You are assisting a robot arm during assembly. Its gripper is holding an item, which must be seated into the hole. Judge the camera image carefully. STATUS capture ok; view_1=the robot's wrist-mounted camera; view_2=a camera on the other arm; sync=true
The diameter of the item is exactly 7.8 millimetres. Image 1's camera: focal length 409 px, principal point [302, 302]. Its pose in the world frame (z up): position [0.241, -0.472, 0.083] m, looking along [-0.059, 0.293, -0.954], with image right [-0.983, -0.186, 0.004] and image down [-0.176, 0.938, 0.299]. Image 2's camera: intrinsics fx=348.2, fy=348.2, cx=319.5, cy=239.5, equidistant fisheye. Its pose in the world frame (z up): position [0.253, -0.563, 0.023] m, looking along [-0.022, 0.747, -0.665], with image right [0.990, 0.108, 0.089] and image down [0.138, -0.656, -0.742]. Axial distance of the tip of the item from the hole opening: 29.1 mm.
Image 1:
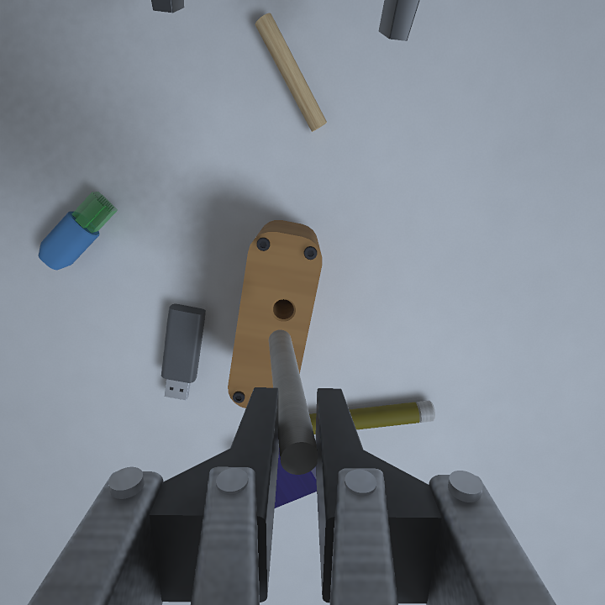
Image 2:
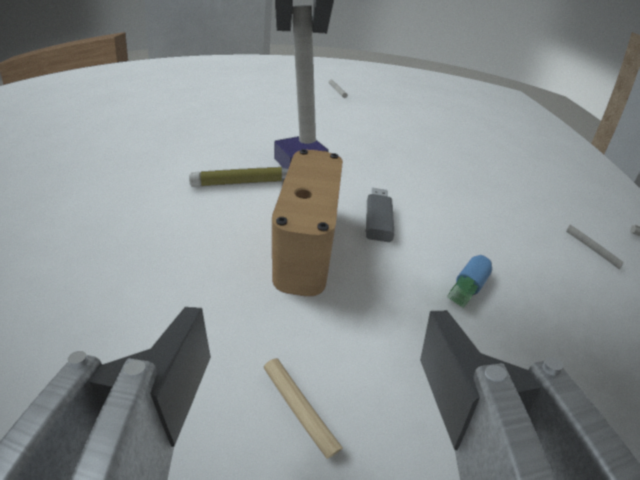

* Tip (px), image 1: [279, 340]
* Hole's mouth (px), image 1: [283, 309]
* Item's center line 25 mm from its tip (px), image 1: [285, 374]
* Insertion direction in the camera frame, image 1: [0.00, -0.30, 0.95]
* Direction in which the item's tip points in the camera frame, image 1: [-0.12, -0.30, 0.95]
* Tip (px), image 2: [307, 139]
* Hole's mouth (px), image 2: [303, 193]
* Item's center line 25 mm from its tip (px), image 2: [305, 88]
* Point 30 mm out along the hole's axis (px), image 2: [308, 139]
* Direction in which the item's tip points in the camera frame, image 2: [0.02, 0.74, 0.67]
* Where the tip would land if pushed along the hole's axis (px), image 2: [303, 191]
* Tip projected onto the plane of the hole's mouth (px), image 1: [283, 312]

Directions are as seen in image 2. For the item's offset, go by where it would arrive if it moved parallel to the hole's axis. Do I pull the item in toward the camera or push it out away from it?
Pull it in toward the camera, 1 mm.
